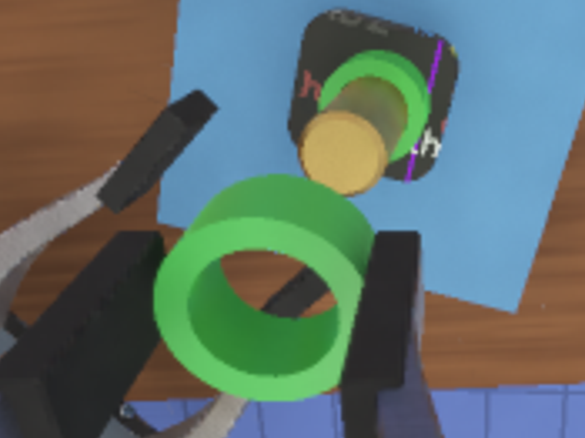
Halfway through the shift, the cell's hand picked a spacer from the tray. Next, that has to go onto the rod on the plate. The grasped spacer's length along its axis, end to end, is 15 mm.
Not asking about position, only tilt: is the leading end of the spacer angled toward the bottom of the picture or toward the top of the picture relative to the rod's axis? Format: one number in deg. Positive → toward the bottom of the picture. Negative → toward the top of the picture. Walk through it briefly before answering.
Leading end at x=287, y=262
10 mm back along its center line: x=272, y=296
If it were straight, that would be at x=267, y=292
The difference has a component of 4.0 px toward the bottom of the picture
At about 6.45 px/mm, that's 4.0 / 6.45 = 0.6 mm
Its tail end leans asin(0.6 / 10) = 3° that way, so its leading end points toward the top of the picture
Answer: -3
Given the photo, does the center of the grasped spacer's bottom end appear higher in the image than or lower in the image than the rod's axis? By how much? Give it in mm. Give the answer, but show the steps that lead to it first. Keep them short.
Leading end at x=287, y=262, rod at x=340, y=157
Gap along the axis ≈ 54.1 mm
Pushed straight on, it lands at x=354, y=157
Its miss has a component of 0.1 px toward the bottom of the picture
Scale that way ≈ 4.4 px/mm
Offset = 0.1 / 4.4 = 0.0 mm
Answer: 0.0 mm
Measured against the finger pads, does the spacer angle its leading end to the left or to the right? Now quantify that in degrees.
1° left
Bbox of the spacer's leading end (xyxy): [190, 174, 382, 341]
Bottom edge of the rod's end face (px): x=342, y=193
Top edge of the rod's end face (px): x=337, y=120
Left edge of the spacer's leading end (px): x=191, y=263
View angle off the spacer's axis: 31°
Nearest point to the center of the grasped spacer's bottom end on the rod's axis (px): x=266, y=261
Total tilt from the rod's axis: 5°
